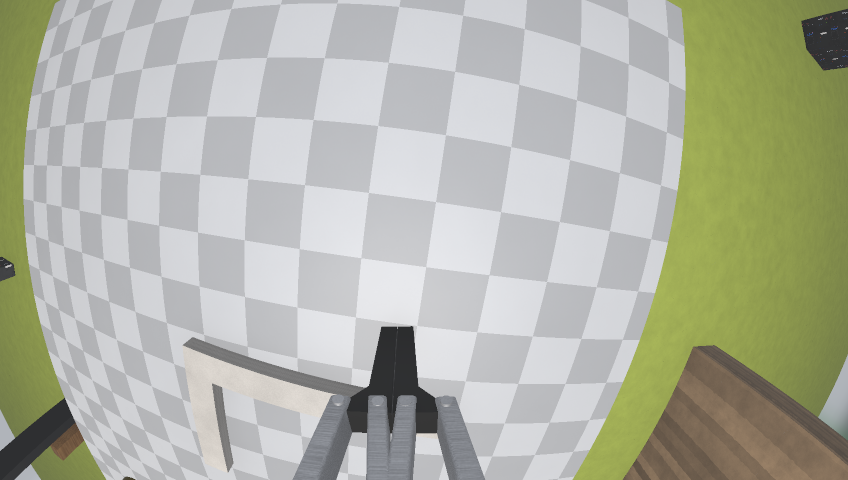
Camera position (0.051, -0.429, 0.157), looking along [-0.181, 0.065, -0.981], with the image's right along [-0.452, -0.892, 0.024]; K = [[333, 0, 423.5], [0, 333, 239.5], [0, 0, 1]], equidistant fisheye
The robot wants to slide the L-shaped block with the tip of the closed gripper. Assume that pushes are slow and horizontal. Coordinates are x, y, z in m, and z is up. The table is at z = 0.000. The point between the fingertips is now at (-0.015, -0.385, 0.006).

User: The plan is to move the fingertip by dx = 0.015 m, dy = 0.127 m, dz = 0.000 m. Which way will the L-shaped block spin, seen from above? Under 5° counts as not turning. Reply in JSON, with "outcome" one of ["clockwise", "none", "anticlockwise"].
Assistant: {"outcome": "anticlockwise"}
